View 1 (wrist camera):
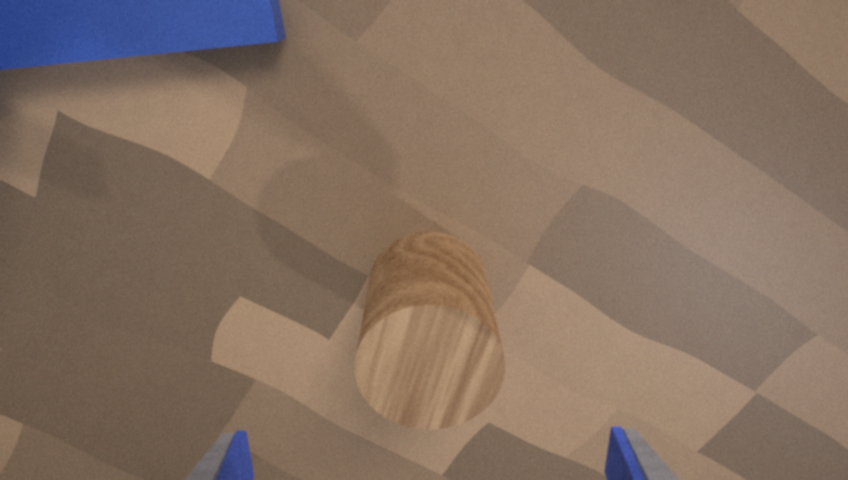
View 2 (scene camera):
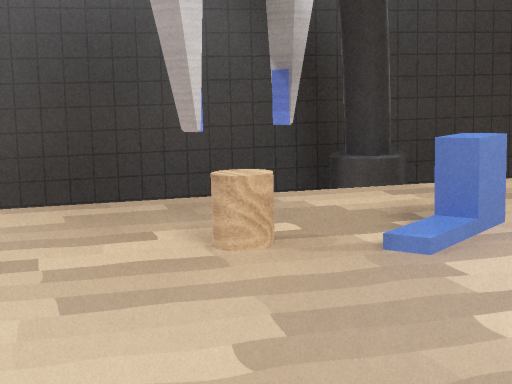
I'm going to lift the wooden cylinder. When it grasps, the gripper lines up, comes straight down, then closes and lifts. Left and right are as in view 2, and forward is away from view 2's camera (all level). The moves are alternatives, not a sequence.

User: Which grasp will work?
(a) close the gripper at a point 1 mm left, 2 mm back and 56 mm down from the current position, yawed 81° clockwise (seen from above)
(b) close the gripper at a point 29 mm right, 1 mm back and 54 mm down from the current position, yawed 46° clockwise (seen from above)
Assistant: (a)

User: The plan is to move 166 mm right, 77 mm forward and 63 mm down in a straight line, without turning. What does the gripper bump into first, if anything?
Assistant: The stepped block

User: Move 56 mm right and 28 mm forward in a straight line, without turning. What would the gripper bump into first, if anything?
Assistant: Nothing
